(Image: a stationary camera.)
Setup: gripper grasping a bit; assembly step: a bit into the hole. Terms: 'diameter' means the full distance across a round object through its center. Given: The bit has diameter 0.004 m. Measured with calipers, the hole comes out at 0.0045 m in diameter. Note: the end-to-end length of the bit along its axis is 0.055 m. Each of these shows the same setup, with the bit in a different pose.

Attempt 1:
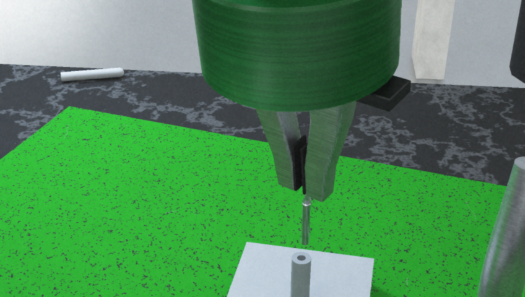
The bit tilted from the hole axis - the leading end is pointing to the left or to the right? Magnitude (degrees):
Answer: 0.0°
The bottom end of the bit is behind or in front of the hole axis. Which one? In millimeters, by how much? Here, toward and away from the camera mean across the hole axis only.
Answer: in front, 2.2 mm
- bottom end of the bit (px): (304, 243)
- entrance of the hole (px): (301, 257)
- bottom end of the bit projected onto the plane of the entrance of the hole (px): (304, 260)
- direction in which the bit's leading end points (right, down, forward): [0.00, 0.86, 0.51]

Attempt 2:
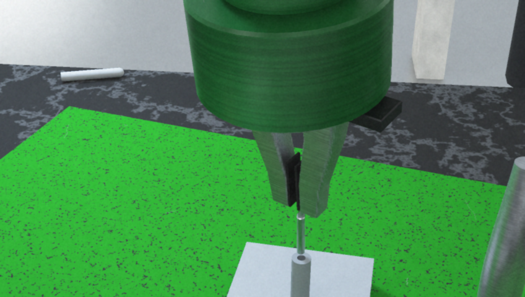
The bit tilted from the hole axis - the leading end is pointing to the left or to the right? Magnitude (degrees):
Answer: right, 1.7°
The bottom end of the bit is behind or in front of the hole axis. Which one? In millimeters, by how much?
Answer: behind, 1.5 mm
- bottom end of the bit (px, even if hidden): (300, 252)
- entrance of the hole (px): (301, 257)
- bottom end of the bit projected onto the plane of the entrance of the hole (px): (300, 255)
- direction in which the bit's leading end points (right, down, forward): [0.03, 0.80, 0.60]

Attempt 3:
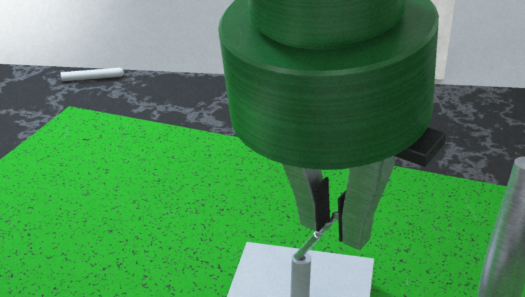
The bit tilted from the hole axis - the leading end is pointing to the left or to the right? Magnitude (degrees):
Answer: left, 23.4°
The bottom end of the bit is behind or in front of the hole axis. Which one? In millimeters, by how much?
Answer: in front, 0.8 mm
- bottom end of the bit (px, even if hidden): (297, 257)
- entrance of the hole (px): (301, 257)
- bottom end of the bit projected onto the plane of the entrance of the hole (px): (297, 258)
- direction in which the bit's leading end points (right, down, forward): [-0.38, 0.56, 0.74]

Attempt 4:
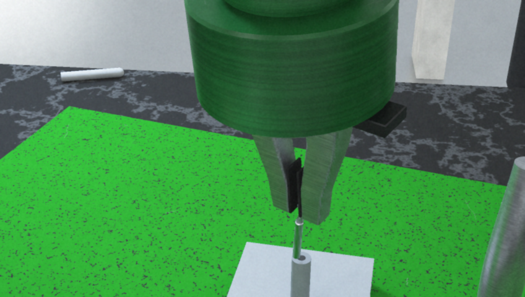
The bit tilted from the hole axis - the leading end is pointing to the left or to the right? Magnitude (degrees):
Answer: left, 2.1°
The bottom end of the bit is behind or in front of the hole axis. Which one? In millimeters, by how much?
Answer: in front, 3.1 mm
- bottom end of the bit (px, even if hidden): (296, 256)
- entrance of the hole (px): (301, 257)
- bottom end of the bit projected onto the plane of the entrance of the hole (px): (296, 261)
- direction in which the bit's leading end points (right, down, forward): [-0.03, 0.78, 0.63]

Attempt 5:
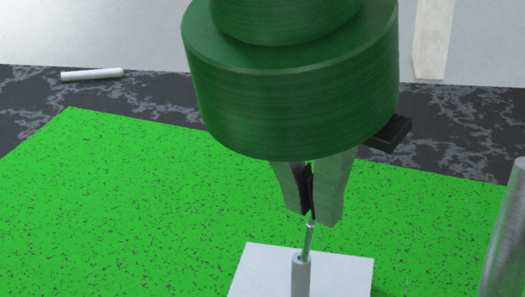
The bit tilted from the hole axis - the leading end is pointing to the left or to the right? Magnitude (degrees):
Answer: left, 5.8°
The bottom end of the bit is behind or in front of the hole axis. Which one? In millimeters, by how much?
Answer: in front, 2.1 mm
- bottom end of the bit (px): (304, 260)
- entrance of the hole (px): (301, 257)
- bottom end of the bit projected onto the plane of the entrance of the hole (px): (304, 260)
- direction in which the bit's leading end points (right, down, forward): [-0.10, 0.80, 0.59]

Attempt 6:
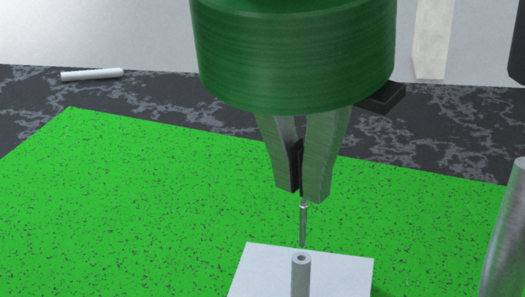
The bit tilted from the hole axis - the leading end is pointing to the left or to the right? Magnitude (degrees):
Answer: 0.0°
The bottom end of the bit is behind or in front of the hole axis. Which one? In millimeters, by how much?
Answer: 0.0 mm
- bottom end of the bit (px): (301, 245)
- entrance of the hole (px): (301, 257)
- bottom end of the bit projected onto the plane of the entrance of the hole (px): (301, 257)
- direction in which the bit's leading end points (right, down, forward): [0.00, 0.86, 0.51]

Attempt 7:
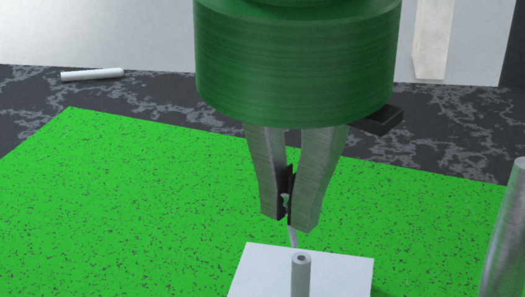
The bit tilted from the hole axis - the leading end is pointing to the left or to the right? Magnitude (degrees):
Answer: right, 5.2°
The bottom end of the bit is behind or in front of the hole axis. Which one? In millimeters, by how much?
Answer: behind, 3.9 mm
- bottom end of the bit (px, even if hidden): (294, 244)
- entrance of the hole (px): (301, 257)
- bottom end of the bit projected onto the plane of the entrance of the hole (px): (294, 252)
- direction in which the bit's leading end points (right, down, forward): [0.12, 0.51, 0.85]
